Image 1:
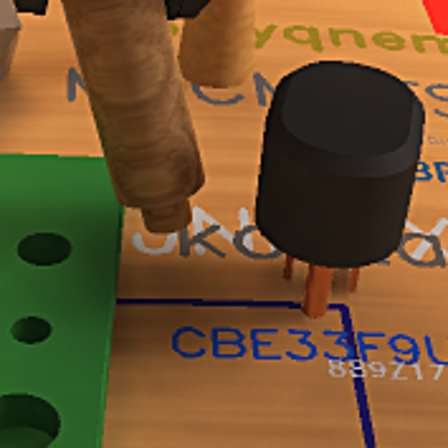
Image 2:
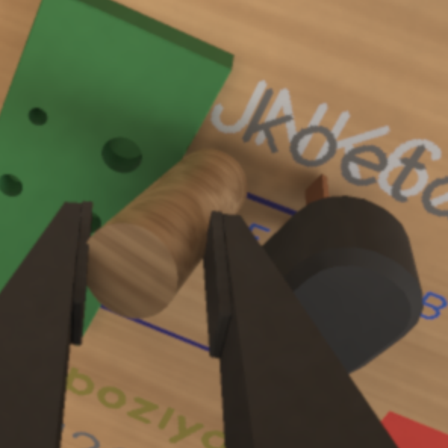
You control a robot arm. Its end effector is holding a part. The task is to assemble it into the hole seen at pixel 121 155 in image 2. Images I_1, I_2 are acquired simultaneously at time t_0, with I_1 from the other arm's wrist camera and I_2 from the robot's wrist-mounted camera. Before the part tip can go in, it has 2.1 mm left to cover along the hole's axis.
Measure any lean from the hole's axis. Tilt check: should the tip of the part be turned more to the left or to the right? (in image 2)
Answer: left
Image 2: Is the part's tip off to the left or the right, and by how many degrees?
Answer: The right, 13°
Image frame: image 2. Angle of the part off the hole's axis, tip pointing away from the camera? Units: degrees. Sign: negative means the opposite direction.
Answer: 12
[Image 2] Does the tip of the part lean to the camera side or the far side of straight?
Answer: It leans to the far side, by 12°.
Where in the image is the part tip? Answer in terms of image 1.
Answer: (169, 222)
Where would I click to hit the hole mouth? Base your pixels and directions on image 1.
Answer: (44, 248)
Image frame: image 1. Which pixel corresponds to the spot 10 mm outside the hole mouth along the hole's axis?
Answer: (43, 205)
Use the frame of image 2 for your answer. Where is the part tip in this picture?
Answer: (218, 175)
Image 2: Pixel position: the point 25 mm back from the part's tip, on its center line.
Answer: (188, 207)
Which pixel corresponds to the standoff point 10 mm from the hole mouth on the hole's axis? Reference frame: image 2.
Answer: (113, 175)
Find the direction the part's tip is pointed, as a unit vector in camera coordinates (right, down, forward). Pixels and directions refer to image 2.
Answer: [0.45, -0.23, 0.86]
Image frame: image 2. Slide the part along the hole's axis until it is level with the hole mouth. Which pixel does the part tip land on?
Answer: (219, 171)
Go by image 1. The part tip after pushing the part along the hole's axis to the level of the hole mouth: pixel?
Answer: (168, 231)
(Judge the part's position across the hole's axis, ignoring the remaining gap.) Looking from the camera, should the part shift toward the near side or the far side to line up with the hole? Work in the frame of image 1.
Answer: Near side
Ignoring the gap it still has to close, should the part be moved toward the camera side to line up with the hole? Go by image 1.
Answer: Yes
